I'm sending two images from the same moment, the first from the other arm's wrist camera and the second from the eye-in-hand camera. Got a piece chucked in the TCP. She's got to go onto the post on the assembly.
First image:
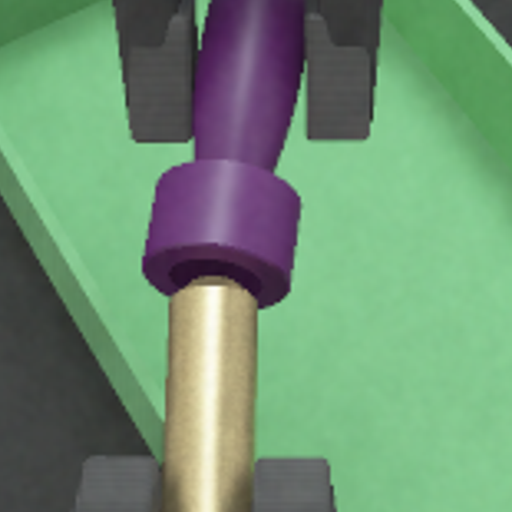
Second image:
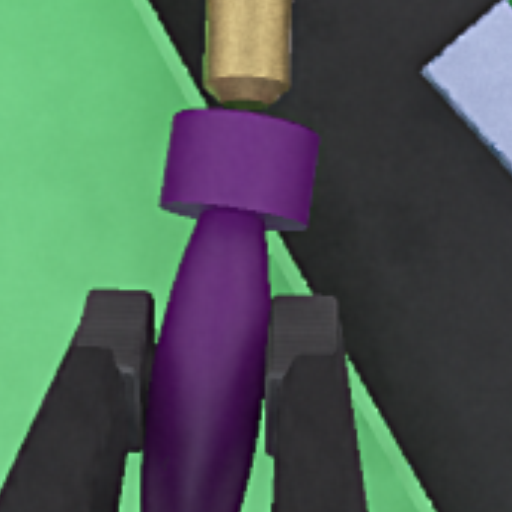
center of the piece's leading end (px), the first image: [215, 280]
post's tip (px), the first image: [214, 287]
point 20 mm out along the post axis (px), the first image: [219, 118]
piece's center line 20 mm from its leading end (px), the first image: [242, 115]
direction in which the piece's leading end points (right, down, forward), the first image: [-0.12, 0.93, -0.36]
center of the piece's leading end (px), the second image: [246, 126]
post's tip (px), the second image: [245, 104]
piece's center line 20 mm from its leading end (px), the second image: [217, 315]
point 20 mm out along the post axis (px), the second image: [239, 298]
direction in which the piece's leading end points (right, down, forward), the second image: [0.14, -0.98, 0.17]
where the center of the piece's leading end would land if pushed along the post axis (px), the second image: [247, 108]
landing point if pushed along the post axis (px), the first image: [215, 296]

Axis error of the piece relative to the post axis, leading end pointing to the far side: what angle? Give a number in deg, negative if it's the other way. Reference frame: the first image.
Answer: 1

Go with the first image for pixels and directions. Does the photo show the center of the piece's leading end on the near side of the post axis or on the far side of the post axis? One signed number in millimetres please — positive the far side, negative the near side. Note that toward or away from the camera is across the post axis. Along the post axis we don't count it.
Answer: 2.2

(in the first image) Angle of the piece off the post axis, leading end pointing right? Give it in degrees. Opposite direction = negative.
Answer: -7
